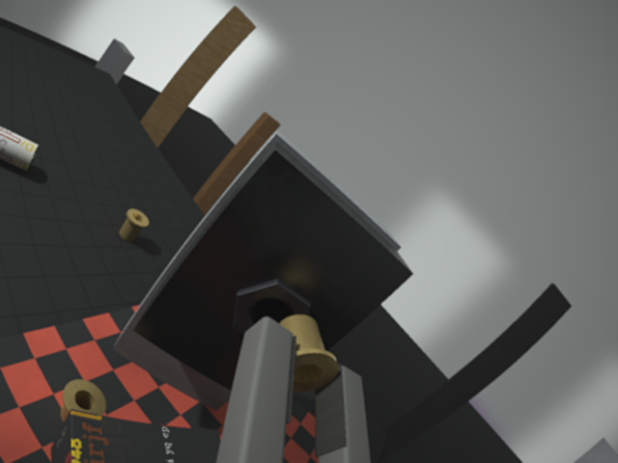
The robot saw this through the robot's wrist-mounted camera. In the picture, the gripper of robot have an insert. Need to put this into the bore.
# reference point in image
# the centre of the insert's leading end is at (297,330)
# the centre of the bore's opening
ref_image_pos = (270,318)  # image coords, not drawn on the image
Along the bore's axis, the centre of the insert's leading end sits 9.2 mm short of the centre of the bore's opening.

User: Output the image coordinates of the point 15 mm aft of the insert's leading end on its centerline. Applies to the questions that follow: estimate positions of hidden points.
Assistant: (303,356)
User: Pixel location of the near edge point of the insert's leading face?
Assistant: (297,314)
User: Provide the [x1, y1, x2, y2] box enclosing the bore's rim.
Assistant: [250, 301, 291, 333]
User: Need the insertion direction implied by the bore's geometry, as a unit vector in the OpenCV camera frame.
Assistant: [-0.08, -0.38, 0.92]
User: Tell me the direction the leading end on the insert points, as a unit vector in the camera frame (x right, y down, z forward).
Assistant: [-0.18, -0.47, 0.87]
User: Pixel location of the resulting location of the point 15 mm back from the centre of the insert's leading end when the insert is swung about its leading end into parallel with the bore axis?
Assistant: (298,354)
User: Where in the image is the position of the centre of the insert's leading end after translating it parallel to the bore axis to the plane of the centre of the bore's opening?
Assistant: (296,317)
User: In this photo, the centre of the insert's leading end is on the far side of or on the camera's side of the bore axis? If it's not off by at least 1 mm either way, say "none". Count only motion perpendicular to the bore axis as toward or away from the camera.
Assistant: none
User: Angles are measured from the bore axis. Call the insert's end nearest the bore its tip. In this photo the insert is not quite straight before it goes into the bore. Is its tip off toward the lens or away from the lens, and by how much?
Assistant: Toward the lens, 5.7°
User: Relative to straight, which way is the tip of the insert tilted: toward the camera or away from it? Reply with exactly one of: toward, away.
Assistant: toward
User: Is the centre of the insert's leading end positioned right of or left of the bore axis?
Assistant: Right
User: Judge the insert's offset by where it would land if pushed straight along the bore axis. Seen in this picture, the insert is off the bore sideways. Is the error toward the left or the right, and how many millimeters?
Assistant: Toward the right, 11.3 mm
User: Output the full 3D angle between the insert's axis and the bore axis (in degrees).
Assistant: 8.6
